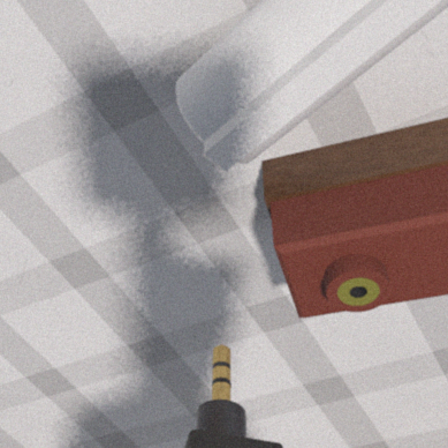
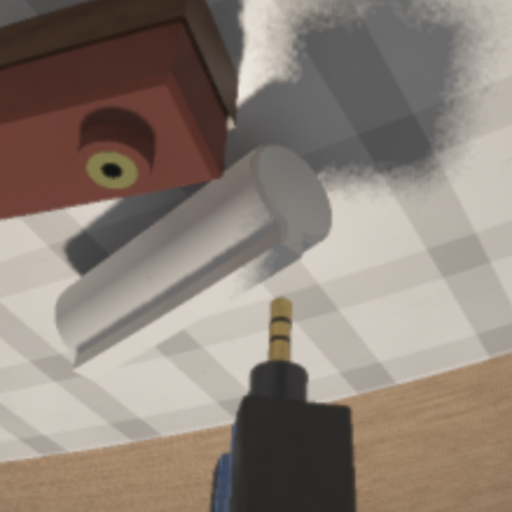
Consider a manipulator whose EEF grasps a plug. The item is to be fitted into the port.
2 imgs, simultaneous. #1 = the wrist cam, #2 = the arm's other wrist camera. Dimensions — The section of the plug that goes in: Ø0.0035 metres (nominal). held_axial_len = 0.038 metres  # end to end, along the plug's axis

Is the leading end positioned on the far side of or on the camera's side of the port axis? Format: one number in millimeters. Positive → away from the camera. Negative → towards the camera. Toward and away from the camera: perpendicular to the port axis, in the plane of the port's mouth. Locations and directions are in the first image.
-11.3
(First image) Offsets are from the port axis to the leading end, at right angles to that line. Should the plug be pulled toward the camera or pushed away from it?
pushed
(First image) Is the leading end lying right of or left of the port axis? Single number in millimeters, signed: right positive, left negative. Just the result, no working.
-29.0
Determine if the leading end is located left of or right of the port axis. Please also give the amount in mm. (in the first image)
Left, 29.0 mm
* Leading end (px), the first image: (221, 348)
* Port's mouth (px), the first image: (358, 291)
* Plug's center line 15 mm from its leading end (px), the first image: (221, 418)
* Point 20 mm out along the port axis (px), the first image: (374, 367)
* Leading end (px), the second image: (281, 301)
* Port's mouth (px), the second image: (112, 170)
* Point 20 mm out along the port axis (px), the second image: (91, 256)
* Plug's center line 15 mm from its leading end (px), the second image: (278, 380)
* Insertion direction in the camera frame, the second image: [0.09, -0.62, 0.78]
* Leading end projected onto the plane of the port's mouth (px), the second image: (283, 202)
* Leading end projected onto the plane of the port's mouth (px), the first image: (222, 266)
